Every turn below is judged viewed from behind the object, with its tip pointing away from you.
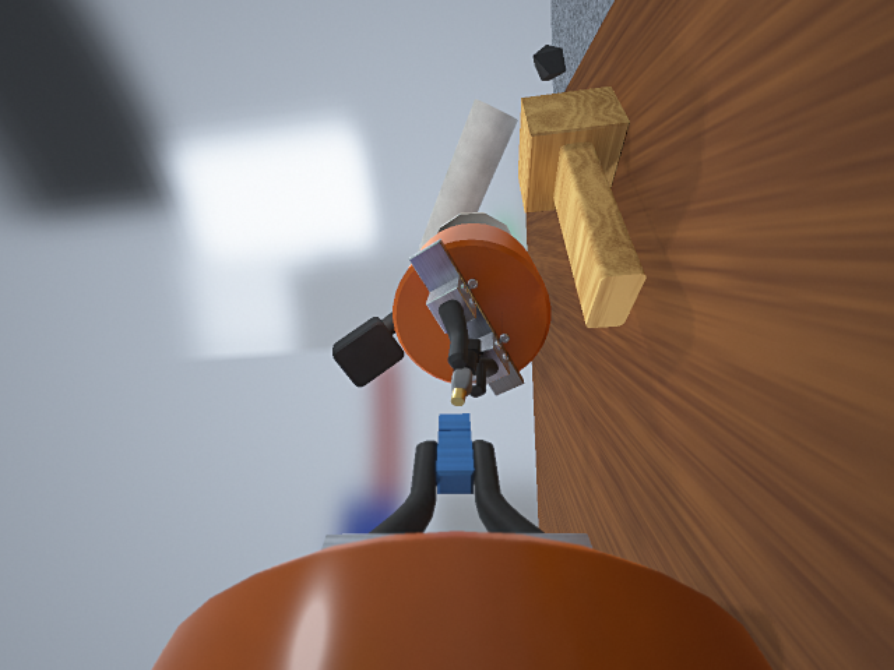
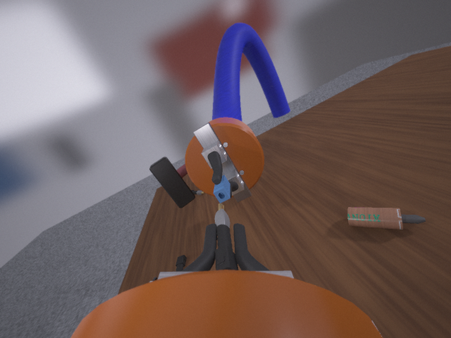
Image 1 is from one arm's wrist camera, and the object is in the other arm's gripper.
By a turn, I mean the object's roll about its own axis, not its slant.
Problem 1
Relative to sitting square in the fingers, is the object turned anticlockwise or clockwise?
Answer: anticlockwise
